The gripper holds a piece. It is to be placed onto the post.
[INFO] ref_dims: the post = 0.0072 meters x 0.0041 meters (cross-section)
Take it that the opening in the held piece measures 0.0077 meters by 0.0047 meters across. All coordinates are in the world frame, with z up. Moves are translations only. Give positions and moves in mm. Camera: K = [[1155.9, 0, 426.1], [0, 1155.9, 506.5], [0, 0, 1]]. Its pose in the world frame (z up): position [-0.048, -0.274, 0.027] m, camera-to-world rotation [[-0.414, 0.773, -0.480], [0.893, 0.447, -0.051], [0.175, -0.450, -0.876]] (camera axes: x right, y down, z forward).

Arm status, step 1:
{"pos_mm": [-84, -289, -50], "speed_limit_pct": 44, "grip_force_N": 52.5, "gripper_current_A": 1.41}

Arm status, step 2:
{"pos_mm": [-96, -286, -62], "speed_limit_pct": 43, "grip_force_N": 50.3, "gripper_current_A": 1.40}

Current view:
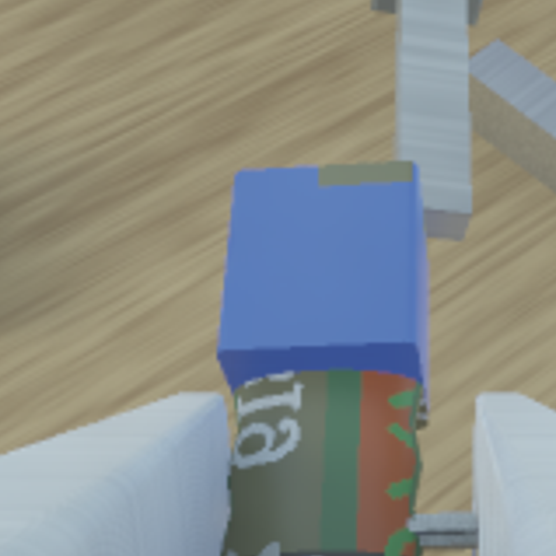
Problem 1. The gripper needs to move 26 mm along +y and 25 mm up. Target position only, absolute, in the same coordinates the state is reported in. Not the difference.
[-96, -260, -37]
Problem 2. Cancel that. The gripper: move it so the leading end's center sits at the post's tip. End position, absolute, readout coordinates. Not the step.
[-100, -278, -62]
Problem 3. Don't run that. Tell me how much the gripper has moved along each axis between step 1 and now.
[-12, 3, -12]
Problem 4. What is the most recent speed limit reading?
43%
